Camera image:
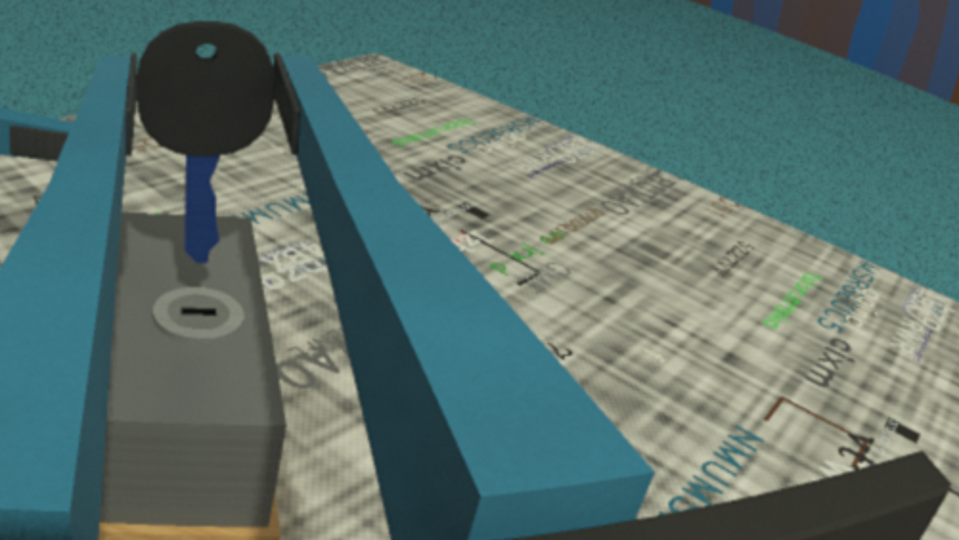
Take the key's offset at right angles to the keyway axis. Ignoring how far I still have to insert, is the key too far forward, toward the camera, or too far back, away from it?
It's too far back.
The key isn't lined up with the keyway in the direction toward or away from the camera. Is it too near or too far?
Too far
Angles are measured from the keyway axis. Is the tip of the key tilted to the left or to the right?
The tip is tilted to the right.
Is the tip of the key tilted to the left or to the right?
The tip is tilted to the right.
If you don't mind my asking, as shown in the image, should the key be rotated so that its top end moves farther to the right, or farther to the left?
Its top end should move 3° farther to the right.
